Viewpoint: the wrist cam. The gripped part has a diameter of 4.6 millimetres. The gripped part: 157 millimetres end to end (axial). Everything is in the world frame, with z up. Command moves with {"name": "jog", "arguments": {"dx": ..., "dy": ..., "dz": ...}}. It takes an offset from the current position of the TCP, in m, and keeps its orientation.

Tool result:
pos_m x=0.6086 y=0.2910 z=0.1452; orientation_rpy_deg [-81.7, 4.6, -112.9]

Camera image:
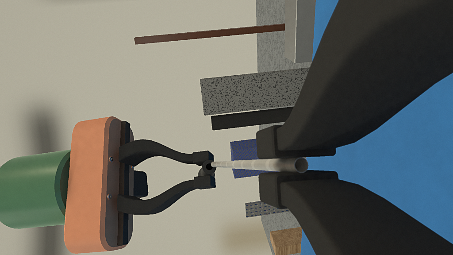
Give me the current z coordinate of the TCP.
0.1452 m

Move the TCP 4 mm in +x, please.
{"name": "jog", "arguments": {"dx": 0.0040, "dy": 0.0000, "dz": 0.0000}}
